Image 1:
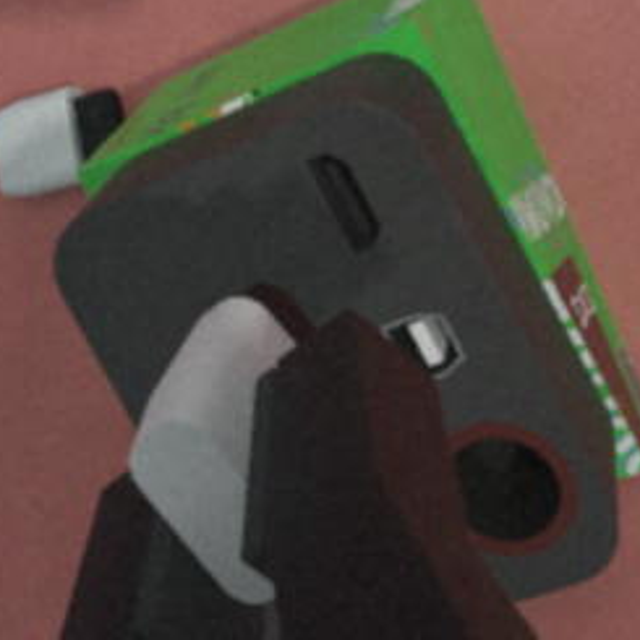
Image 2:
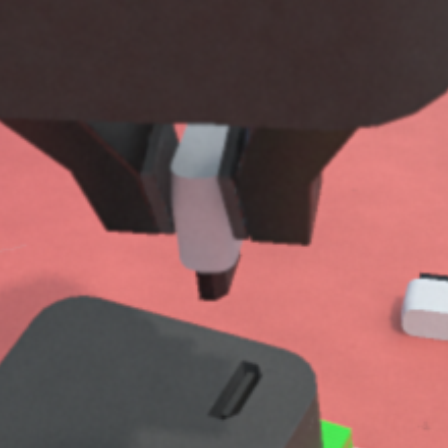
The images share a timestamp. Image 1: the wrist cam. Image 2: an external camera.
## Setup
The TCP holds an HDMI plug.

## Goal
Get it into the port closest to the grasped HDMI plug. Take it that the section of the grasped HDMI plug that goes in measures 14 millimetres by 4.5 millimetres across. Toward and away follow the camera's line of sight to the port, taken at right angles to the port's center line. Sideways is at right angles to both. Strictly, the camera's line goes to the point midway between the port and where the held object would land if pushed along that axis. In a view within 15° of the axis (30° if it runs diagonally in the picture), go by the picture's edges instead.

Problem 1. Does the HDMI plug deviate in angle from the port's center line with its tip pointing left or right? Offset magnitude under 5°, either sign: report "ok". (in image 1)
ok

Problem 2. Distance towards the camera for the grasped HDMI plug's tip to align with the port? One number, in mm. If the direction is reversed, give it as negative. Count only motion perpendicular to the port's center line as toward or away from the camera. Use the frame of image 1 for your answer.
-0.4

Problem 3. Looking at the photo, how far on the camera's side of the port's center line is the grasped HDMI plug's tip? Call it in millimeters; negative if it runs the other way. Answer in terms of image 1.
0.4

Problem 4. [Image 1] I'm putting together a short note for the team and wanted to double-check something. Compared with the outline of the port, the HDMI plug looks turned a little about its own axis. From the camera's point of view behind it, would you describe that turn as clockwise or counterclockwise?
Counterclockwise

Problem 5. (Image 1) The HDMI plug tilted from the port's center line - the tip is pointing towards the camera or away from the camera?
away

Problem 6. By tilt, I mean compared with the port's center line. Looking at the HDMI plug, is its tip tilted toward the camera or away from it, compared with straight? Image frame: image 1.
away
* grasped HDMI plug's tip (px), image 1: [297, 331]
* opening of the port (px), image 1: [346, 201]
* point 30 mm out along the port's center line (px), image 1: [292, 328]
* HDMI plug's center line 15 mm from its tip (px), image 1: [259, 415]
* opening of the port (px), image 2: [237, 391]
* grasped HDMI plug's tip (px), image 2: [221, 274]
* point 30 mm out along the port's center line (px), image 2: [219, 276]
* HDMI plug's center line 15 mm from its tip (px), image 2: [214, 207]
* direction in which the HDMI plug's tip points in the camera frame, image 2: [0.24, 0.72, 0.65]
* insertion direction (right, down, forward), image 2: [0.27, 0.70, 0.66]
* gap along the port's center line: 30.8 mm
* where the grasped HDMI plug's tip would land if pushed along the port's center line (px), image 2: [240, 393]
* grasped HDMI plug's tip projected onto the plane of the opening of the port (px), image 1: [352, 200]
